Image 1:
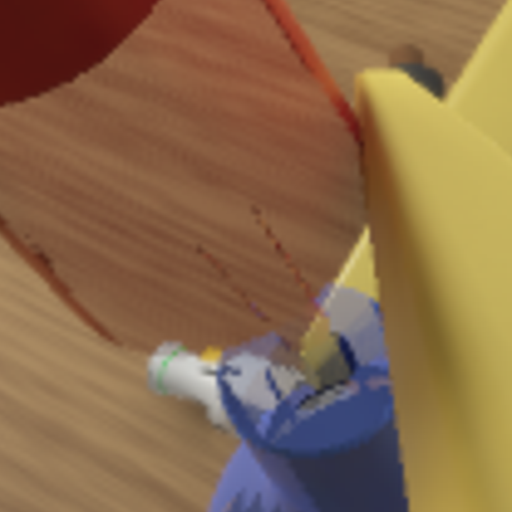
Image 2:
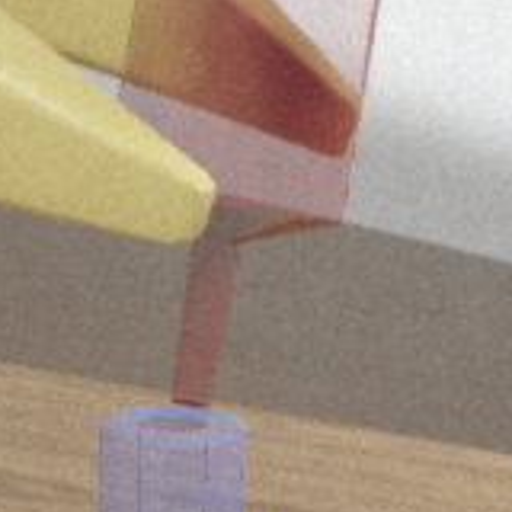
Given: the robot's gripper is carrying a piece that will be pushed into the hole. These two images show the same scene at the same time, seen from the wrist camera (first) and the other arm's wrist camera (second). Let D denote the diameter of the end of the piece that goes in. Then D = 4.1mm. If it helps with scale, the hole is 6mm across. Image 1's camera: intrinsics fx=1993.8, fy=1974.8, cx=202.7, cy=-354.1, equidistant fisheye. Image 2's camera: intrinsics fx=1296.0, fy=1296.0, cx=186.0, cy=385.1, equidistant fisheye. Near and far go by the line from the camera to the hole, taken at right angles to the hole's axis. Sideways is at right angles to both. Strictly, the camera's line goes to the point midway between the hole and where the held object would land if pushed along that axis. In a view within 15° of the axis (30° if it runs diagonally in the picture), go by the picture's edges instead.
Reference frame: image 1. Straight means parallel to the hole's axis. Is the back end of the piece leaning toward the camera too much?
No
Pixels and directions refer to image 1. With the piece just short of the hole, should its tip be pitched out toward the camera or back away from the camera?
Back away from the camera
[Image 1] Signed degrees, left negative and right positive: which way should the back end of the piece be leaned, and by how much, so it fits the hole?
+6°
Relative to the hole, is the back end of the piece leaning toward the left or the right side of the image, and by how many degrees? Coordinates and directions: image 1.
Toward the left side, 6 degrees
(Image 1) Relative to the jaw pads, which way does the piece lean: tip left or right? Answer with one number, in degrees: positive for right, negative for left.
+22
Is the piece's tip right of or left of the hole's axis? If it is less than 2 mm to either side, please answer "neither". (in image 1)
neither
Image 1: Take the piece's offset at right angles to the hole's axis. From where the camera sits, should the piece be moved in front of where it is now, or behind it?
in front
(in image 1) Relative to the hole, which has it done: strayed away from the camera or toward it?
away
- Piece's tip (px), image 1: [305, 329]
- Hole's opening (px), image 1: [310, 367]
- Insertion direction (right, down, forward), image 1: [0.23, 0.67, 0.70]
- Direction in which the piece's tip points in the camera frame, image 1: [0.37, 0.69, 0.62]
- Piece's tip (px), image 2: [189, 403]
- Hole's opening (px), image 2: [172, 423]
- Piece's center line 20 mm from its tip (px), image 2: [229, 170]
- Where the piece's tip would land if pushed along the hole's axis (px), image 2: [189, 427]
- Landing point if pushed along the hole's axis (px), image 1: [311, 341]
